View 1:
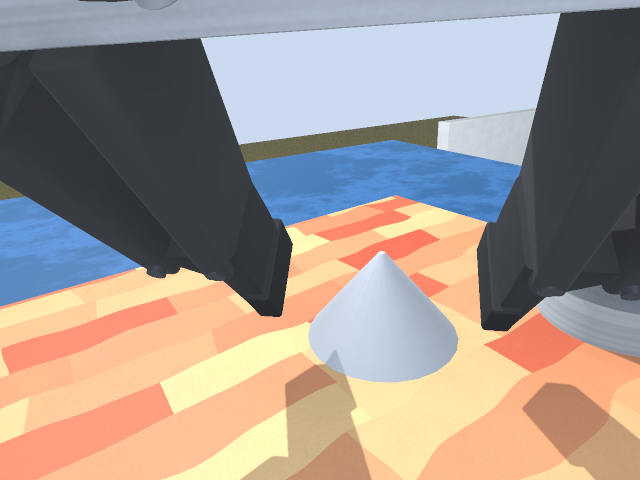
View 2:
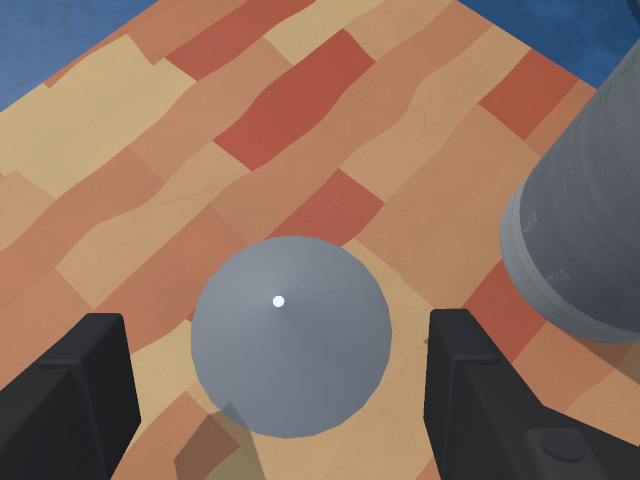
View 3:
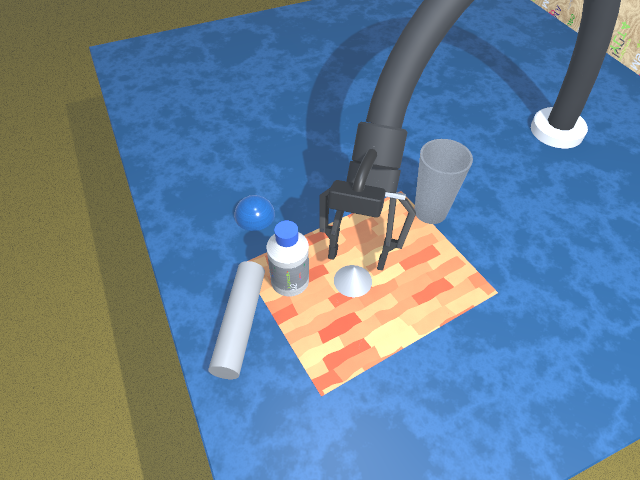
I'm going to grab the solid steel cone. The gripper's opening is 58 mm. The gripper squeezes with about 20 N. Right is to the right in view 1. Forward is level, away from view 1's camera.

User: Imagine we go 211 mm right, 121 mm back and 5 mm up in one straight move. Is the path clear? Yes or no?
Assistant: No
